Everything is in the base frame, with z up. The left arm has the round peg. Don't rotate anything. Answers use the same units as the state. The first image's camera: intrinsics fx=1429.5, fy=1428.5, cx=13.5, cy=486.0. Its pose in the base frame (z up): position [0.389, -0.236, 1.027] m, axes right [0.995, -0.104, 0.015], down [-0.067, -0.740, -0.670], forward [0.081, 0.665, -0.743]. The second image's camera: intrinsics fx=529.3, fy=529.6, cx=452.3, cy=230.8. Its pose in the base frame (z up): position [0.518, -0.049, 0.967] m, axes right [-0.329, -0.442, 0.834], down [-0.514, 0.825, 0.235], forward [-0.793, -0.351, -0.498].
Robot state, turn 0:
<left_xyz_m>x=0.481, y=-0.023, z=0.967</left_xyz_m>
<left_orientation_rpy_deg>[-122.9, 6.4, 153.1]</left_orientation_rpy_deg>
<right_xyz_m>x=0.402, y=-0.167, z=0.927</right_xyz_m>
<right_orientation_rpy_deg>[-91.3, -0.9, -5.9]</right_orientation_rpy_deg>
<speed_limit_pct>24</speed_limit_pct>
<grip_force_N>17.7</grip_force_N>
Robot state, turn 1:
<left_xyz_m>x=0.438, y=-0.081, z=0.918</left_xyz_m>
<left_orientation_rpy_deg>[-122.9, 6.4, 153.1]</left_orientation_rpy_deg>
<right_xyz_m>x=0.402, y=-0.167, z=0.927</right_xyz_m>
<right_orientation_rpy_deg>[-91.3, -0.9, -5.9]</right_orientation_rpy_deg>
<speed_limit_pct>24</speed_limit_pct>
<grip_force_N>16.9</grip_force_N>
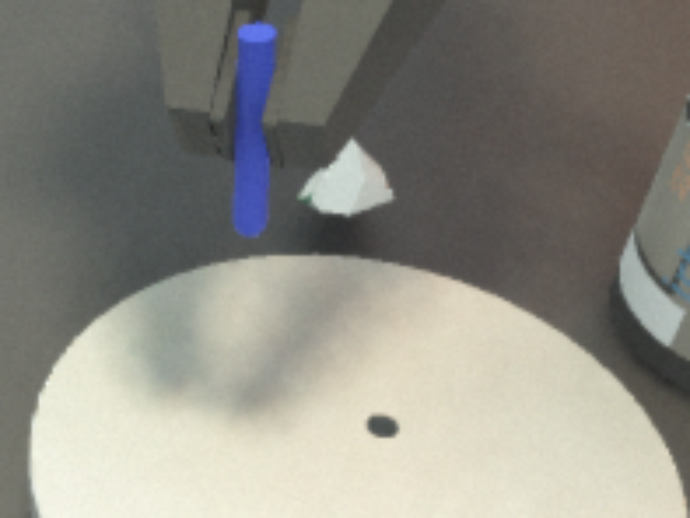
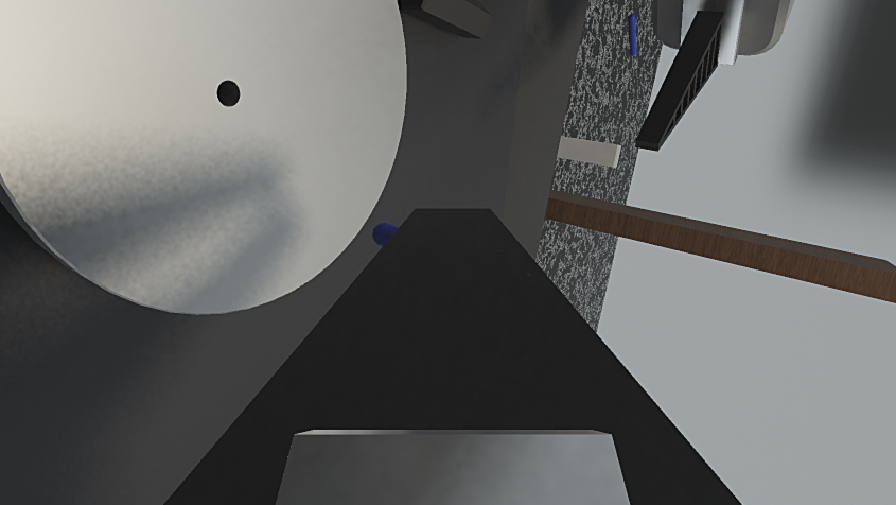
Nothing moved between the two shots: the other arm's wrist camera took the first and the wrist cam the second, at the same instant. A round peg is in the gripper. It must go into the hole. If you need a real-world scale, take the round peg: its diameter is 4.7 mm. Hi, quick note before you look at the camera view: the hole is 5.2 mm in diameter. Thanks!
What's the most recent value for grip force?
16.9 N
